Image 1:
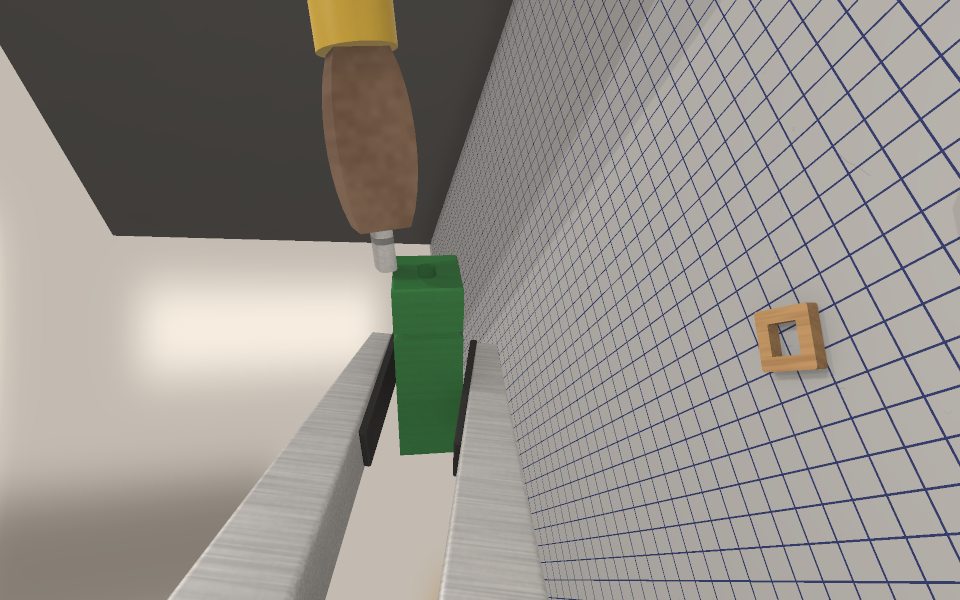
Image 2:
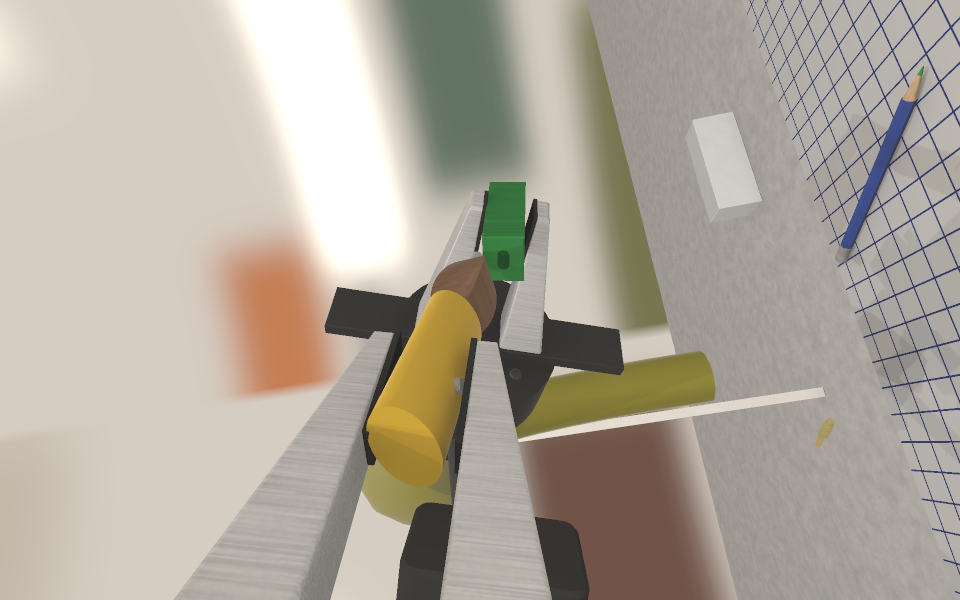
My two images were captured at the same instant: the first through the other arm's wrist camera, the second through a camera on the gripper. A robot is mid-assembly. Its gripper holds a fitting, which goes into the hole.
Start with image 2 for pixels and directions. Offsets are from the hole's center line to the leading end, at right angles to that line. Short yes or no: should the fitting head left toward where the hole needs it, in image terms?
No

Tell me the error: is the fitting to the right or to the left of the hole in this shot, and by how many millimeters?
To the left, 7.2 millimeters

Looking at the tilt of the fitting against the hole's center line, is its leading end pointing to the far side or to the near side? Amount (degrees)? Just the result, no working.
Far side, 8°

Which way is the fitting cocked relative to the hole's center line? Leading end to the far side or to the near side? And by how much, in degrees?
Far side, 8°

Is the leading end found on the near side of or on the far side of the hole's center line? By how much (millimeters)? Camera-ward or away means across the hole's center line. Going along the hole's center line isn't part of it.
Far side, 0.9 mm

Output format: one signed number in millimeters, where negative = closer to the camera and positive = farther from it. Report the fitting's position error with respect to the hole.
0.9

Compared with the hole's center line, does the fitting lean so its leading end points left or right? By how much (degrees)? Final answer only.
Right, 6°

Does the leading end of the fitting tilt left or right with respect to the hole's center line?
Right

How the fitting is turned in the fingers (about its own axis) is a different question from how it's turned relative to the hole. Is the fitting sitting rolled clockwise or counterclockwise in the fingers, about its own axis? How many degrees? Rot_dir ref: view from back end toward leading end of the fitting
Counterclockwise, 21°

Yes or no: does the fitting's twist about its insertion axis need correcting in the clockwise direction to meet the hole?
Yes

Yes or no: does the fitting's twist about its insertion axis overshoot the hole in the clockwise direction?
No
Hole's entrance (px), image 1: (426, 270)
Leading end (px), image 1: (386, 268)
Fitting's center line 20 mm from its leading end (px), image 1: (370, 153)
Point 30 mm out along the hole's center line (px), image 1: (422, 95)
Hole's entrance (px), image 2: (503, 260)
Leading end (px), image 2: (478, 261)
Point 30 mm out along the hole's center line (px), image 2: (498, 325)
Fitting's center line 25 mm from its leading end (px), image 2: (462, 302)
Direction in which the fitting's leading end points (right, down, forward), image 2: [0.16, -0.48, 0.86]
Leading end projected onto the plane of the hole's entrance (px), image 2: (479, 260)
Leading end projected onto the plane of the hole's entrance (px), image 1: (386, 272)

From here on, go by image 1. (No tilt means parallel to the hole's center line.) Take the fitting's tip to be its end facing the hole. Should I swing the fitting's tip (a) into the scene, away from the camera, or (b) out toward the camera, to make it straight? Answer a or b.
a
